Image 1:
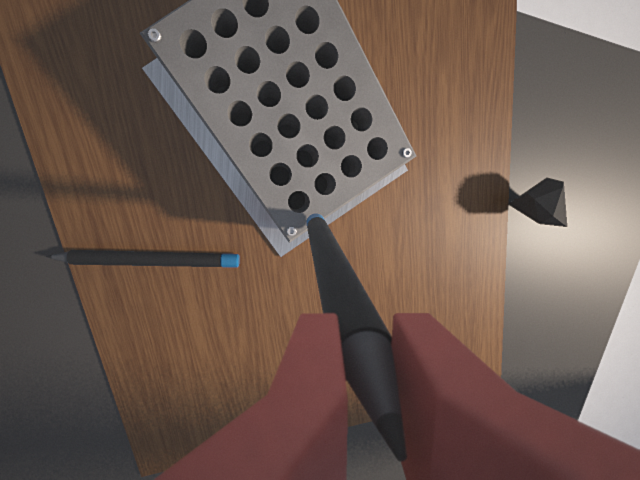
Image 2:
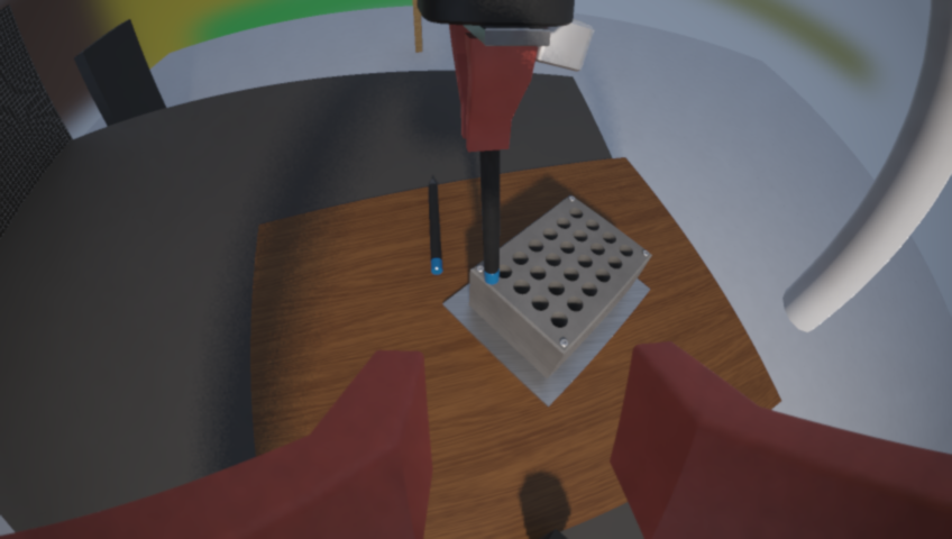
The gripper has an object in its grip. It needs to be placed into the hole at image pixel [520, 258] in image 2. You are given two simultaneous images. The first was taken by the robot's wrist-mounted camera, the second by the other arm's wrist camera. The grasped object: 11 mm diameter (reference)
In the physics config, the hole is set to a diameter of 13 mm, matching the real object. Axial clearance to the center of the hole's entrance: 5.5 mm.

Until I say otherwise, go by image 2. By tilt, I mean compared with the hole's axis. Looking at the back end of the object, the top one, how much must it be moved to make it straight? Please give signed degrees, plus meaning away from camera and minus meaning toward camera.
-3°
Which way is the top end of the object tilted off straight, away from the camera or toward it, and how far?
Away from the camera, 3 degrees
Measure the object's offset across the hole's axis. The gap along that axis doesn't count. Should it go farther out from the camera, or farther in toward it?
Farther out from the camera, 27.9 mm.
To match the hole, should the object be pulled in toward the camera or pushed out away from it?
Pushed out
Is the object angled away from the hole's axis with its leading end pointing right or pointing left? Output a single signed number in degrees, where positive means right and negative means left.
+5
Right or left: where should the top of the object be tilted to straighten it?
right
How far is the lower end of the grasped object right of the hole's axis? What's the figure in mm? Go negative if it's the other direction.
-18.7
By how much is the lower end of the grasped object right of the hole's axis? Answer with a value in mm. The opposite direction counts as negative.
-18.7
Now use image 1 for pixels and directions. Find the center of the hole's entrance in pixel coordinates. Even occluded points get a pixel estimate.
(280, 174)
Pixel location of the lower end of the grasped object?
(315, 222)
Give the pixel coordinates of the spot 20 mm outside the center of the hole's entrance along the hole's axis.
(281, 172)
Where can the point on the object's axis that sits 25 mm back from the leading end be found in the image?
(319, 231)
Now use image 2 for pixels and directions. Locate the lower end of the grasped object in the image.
(491, 279)
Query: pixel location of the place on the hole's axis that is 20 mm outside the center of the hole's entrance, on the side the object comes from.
(523, 242)
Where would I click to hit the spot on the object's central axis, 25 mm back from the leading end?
(491, 257)
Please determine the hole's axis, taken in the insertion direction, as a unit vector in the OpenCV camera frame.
[-0.02, 0.59, 0.80]
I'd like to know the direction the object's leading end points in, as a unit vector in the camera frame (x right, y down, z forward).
[0.05, 0.64, 0.76]
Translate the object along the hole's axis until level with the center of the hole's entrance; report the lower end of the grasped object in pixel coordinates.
(491, 283)
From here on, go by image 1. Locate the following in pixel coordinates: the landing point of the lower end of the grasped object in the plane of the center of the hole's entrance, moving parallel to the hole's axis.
(314, 221)
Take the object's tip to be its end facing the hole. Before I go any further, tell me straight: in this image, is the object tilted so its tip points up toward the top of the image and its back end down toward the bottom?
Yes
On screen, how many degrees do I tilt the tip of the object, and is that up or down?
4°, down
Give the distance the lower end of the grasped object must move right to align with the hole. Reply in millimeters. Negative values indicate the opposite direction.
-19.4
